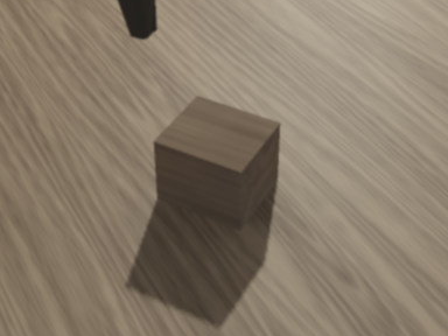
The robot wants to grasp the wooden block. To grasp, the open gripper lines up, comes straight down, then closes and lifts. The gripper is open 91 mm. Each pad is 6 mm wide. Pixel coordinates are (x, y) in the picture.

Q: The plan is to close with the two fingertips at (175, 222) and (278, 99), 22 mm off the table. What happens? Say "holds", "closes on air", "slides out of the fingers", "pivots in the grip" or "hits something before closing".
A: holds
